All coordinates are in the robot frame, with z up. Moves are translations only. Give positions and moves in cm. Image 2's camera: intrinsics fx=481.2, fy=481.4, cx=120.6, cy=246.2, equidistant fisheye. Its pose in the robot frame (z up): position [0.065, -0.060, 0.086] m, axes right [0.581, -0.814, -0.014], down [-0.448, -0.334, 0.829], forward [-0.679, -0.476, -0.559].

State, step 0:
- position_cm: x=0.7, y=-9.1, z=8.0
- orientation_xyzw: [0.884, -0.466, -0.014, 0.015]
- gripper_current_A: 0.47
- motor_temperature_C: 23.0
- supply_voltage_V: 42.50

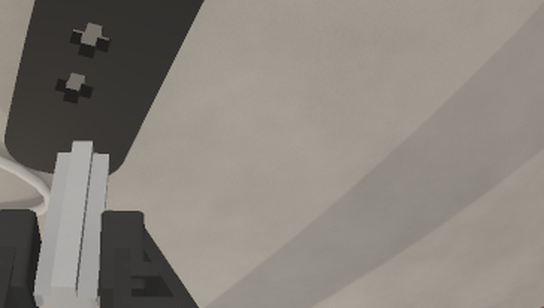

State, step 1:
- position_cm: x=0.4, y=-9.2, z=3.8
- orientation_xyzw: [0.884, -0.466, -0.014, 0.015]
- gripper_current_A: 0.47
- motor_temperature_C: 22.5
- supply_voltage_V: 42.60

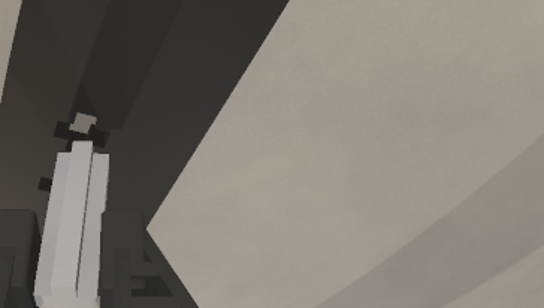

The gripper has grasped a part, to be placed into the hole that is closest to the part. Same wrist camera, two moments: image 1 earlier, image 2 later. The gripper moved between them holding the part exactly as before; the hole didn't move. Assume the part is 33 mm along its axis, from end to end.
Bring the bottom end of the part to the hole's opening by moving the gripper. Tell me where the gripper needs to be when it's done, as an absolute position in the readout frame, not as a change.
x=0.6, y=-9.0, z=3.4

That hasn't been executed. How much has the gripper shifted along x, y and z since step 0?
x=-0.3, y=-0.1, z=-4.2
